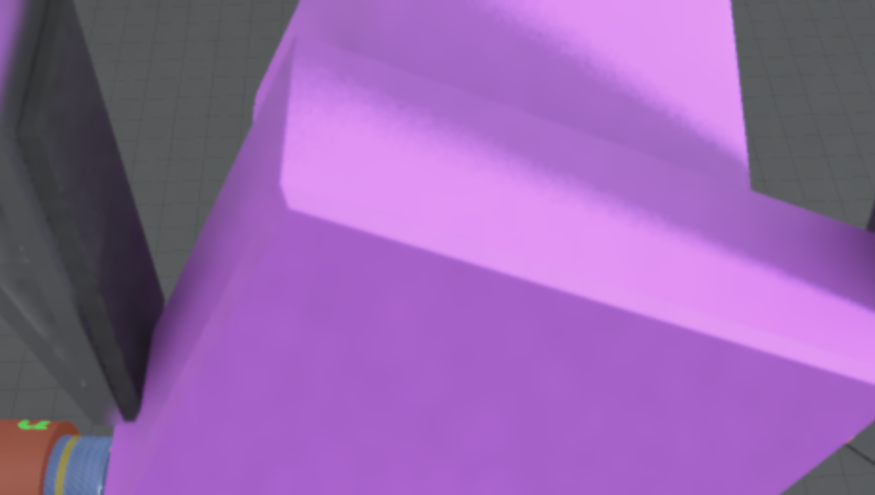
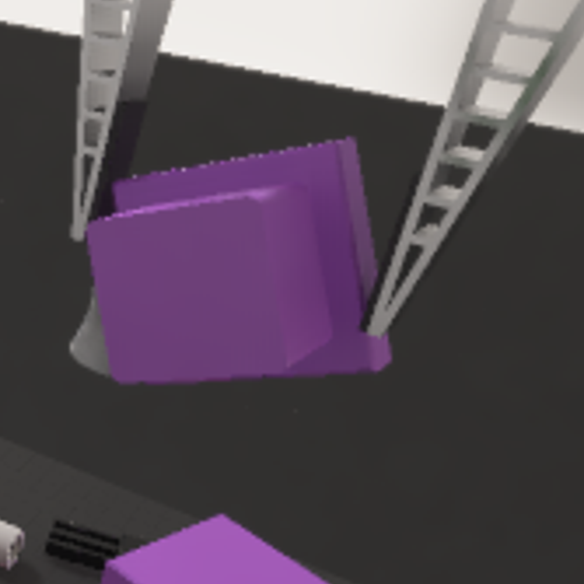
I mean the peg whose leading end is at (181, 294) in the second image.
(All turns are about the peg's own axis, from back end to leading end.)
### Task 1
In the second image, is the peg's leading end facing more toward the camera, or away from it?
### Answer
toward
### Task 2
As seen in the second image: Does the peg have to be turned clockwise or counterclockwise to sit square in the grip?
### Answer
clockwise
